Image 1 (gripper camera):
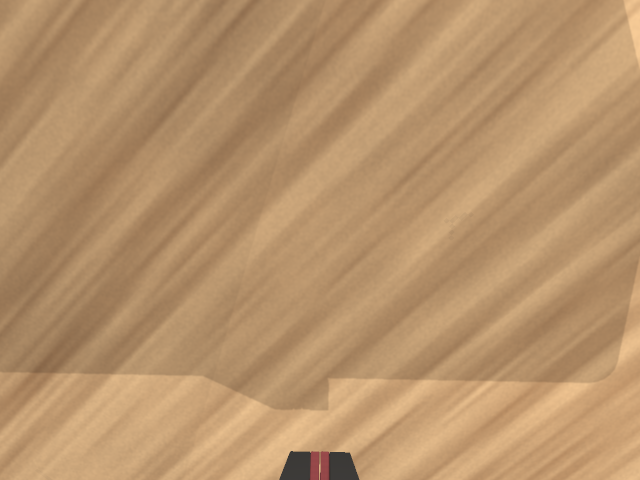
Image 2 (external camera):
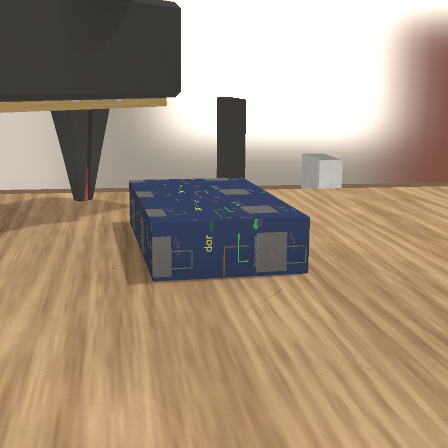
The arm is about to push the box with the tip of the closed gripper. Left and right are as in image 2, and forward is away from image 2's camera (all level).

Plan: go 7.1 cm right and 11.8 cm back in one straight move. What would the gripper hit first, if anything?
The box
